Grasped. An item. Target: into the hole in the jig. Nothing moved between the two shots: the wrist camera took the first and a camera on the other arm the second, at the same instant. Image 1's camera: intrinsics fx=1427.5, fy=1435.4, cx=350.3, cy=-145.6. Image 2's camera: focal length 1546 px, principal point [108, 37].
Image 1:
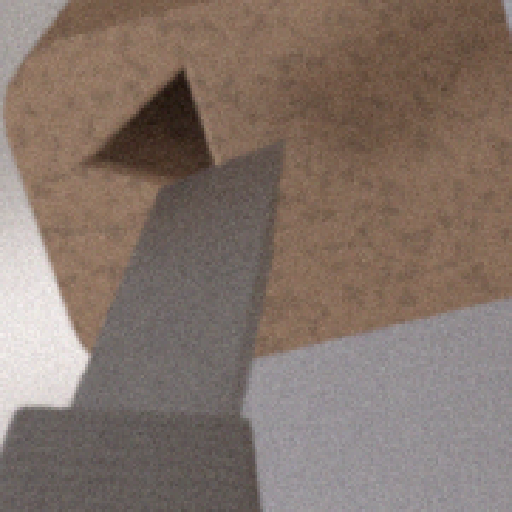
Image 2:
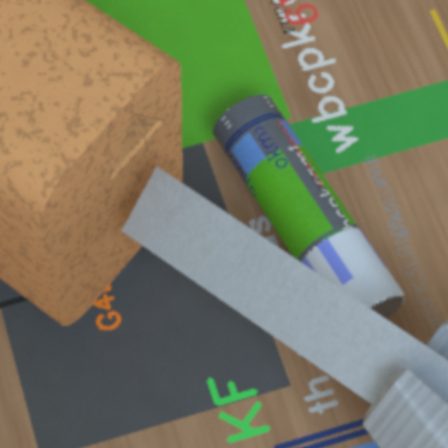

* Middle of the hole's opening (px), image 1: [165, 141]
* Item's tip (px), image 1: [238, 198]
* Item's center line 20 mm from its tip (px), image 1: [217, 274]
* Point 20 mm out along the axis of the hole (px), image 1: [138, 209]
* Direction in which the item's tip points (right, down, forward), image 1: [0.04, -0.18, 0.98]
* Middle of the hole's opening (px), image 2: [136, 138]
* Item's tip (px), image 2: [147, 196]
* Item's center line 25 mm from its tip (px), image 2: [237, 257]
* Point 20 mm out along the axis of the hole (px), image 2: [207, 187]
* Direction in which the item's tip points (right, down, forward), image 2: [-0.79, -0.50, 0.36]
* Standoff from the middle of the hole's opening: 0.0081 m
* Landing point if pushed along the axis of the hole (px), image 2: [120, 177]
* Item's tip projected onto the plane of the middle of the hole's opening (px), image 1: [245, 171]
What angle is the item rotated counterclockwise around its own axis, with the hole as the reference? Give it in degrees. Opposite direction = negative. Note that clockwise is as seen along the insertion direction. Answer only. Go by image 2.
-22
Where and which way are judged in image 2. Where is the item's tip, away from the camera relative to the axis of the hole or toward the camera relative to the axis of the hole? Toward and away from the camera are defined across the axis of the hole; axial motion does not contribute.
Away
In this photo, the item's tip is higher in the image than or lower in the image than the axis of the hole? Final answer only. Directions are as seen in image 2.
Lower
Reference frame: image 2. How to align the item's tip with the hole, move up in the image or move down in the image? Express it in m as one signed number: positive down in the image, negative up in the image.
-0.0093
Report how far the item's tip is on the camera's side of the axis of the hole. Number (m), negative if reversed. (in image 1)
-0.0006
